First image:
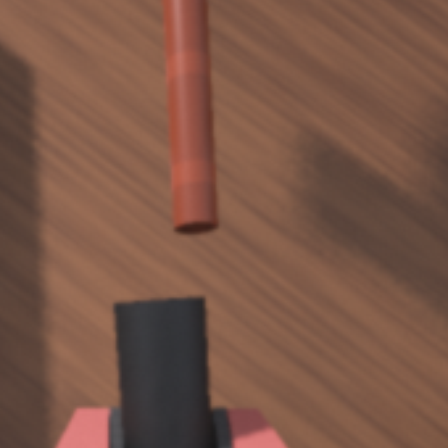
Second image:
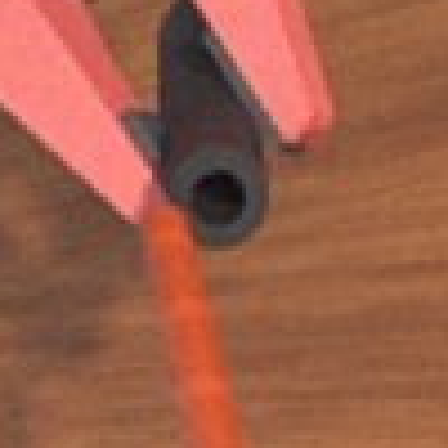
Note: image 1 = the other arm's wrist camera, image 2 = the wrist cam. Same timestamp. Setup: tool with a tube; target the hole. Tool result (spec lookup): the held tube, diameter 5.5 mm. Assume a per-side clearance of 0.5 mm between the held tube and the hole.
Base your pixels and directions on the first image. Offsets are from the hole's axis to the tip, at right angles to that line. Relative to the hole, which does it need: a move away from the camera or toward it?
away
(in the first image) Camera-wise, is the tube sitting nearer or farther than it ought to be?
nearer
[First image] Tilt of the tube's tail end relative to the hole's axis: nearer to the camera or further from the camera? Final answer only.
Further
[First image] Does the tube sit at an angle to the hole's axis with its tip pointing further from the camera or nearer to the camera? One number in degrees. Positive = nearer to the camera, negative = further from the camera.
12
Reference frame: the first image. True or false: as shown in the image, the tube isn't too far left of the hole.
True
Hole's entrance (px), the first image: (159, 299)
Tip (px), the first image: (196, 228)
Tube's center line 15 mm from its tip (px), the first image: (190, 107)
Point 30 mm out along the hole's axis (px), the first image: (145, 52)
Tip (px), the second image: (164, 228)
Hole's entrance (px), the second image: (218, 198)
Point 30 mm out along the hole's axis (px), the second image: (225, 308)
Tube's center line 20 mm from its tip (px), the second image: (187, 333)
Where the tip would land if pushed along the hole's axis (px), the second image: (164, 200)
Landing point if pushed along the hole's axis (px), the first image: (199, 296)
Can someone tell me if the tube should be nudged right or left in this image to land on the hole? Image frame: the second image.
It should be nudged right.
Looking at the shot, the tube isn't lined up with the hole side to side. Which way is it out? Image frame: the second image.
Left
